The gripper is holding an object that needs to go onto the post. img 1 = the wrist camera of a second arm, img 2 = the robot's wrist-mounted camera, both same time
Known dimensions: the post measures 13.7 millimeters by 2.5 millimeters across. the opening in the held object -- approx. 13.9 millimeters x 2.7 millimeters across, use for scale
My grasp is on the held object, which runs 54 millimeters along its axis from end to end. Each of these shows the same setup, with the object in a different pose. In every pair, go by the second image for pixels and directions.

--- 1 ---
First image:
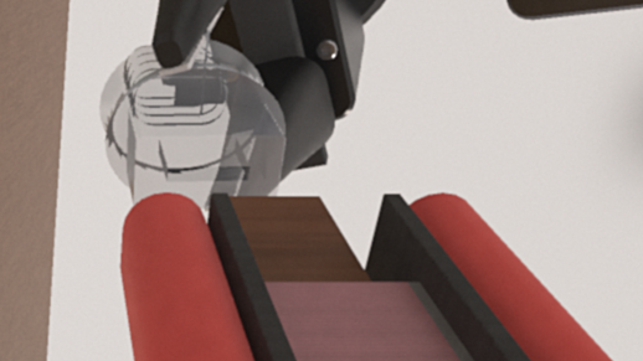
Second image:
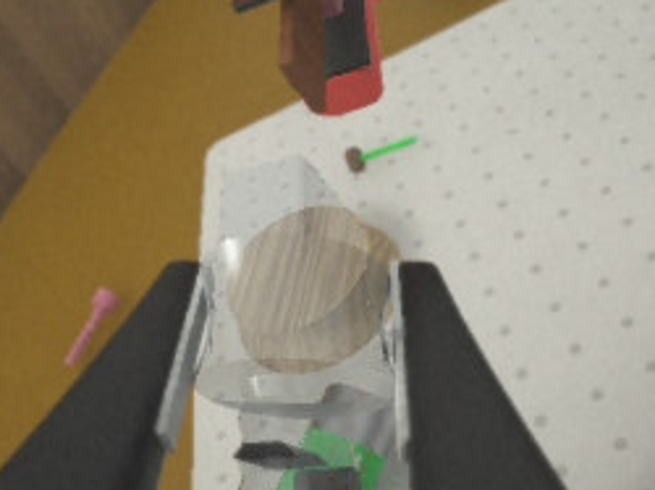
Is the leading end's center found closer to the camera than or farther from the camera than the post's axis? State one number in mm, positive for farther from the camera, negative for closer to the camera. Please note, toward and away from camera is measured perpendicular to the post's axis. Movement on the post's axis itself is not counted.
7.2

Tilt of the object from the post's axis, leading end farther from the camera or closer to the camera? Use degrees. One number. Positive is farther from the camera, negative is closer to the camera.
0
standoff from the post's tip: 18.7 mm

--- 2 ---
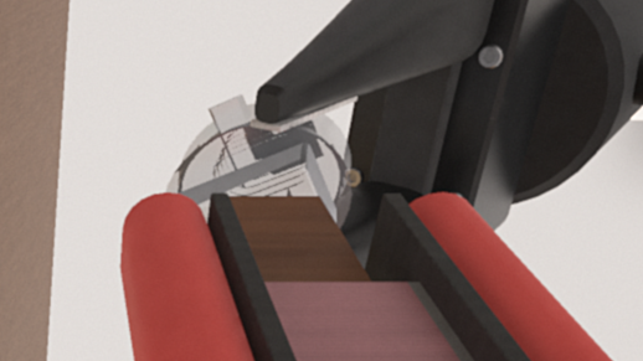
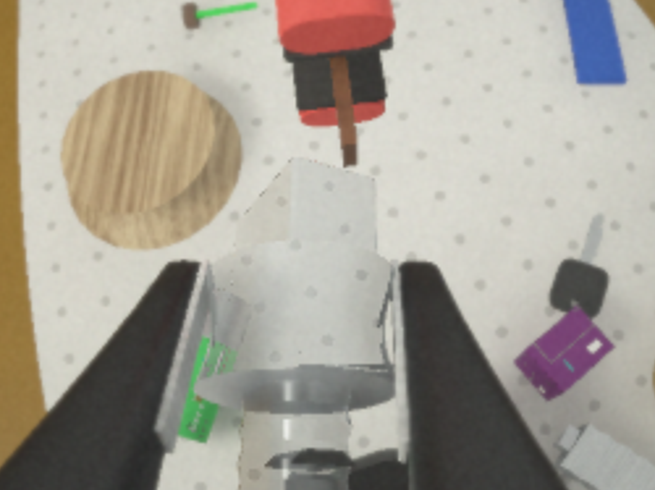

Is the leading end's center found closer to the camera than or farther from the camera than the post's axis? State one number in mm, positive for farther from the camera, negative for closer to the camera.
1.7

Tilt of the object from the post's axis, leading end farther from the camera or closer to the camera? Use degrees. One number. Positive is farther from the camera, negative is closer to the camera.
18
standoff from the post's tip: 6.3 mm

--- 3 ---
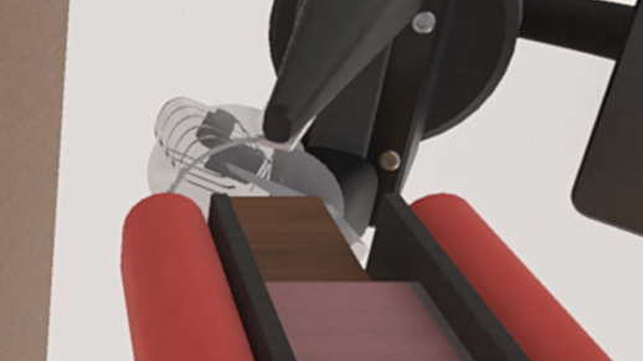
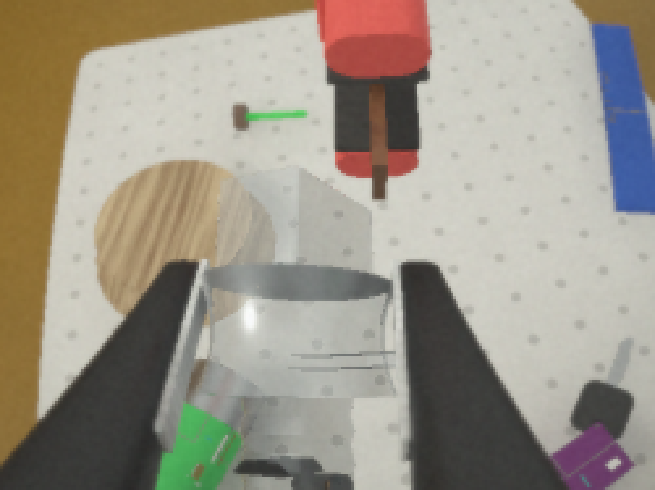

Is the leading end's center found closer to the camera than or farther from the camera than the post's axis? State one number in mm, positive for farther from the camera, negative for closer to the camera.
-4.8

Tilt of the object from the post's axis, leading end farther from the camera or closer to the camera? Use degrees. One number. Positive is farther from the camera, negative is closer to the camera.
-7
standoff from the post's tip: 4.6 mm
